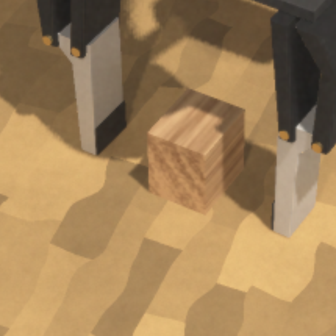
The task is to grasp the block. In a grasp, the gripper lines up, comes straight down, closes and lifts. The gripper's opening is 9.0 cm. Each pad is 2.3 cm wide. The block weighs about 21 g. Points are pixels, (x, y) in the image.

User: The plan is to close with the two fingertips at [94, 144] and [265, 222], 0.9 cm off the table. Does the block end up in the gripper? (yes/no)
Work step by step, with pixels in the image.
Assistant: Way in: clear.
The fingers overlap it by 2.6 cm from their tips.
Width at the pads: 2.8 cm
Once gripped, the pads press on it head-on.
Weight: about 21 g
Center of mass: [196, 151], 1.2 cm horizontally from the middle of where it's gripped
The pads can hold that.
Answer: yes
